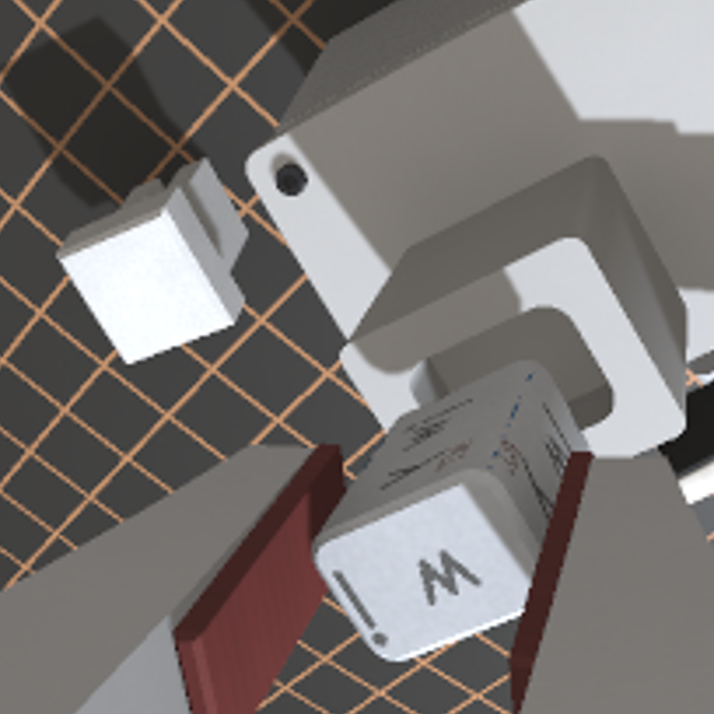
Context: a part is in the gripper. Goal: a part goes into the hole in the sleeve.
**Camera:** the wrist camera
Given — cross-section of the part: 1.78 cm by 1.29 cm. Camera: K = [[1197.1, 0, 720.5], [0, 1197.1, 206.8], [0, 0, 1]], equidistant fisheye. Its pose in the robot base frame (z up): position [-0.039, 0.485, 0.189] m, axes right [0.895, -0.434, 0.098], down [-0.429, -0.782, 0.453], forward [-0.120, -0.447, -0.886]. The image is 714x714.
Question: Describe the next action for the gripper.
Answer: Swing the part's back end 3° to the right and 6° away from the viewer, pivoting on its tip. Move the part 2.0 mm toward the viewer. Then slide it straight in.
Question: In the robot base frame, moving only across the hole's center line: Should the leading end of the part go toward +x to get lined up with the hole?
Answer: yes
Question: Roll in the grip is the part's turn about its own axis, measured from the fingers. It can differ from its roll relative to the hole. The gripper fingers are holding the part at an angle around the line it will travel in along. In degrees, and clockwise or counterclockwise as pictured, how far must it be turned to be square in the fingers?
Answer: 26 degrees, clockwise
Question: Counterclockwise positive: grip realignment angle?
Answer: -26°
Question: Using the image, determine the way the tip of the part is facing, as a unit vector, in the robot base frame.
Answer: [-0.03, -0.28, -0.96]
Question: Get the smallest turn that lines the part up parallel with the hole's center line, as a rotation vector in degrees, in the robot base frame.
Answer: [6, -2, 0]
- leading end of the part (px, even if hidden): [491, 442]
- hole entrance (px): [511, 392]
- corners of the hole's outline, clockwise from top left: [397, 372], [558, 295], [626, 410], [468, 480]
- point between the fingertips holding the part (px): [458, 501]
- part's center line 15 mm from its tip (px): [460, 508]
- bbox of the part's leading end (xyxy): [393, 358, 591, 519]
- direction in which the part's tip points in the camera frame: [0.00, -0.20, 0.98]
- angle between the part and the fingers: 0°
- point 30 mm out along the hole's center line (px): [461, 557]
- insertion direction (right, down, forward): [-0.02, -0.31, 0.95]
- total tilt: 6°
